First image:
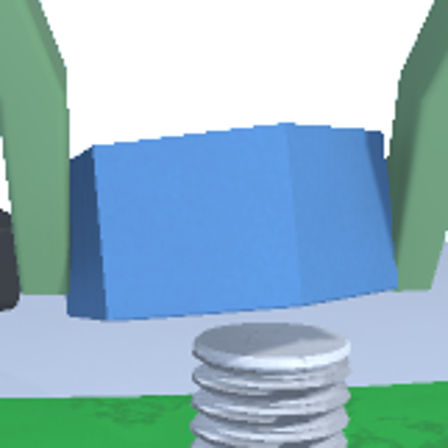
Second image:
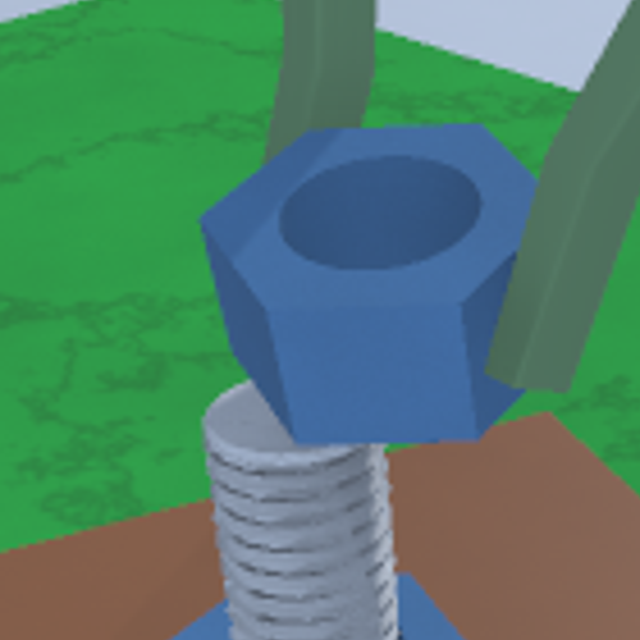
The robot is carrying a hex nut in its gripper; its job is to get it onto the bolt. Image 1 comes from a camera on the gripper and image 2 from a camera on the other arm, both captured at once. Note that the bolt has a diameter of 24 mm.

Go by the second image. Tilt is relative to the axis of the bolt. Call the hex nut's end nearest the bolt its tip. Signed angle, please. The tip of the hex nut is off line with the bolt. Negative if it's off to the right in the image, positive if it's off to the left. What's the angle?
-5°

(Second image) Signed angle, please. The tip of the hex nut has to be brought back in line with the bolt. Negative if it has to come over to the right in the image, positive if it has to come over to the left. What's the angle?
5°

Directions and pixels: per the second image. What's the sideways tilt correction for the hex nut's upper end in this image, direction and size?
Right, 5°

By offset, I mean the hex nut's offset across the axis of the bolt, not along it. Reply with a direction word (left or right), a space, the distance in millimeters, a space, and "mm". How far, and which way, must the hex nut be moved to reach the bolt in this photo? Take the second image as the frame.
left 14.8 mm

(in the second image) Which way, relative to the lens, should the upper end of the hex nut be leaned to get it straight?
Away from the lens
